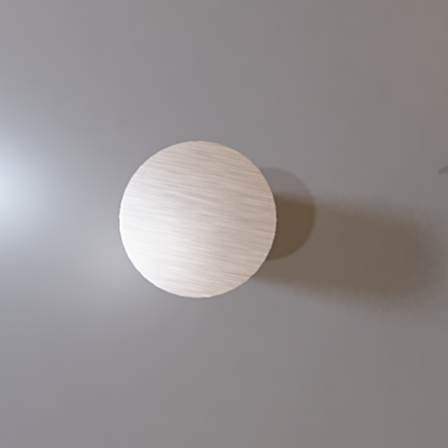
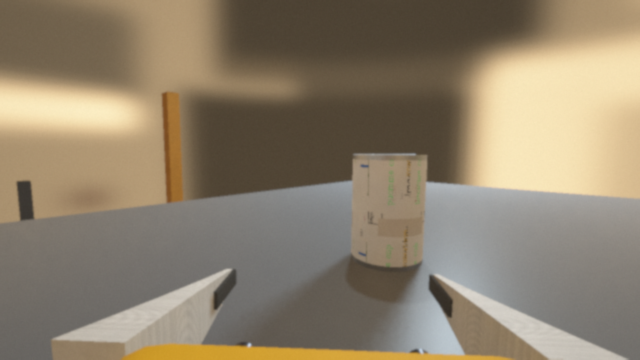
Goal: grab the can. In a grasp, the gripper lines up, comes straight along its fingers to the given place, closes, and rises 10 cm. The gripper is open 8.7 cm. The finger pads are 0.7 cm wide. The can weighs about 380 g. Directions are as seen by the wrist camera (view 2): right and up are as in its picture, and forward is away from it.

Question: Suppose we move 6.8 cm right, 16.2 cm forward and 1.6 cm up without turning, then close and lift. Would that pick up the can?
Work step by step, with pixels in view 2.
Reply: Open fingertips: (348, 207) and (434, 209)
Their height above the table: 5.5 cm
Way in: clear.
The fingers overlap it by 2.8 cm from their tips.
Width at the pads: 7.0 cm
Once gripped, the pads press on it about 15° from head-on.
Weight: about 380 g
Center of mass: (387, 207)
The pads can hold that.
Answer: Yes.
